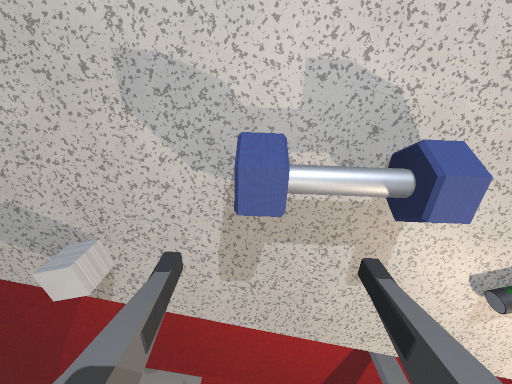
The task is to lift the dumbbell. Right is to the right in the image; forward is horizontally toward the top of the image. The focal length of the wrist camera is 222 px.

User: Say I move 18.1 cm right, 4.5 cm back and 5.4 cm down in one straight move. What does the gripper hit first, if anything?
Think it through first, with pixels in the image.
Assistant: Path of the gripper's tip: [271, 263] to [493, 261]
Height above the table: 11.5 cm to 6.1 cm
Nothing is in the way.
Answer: Nothing
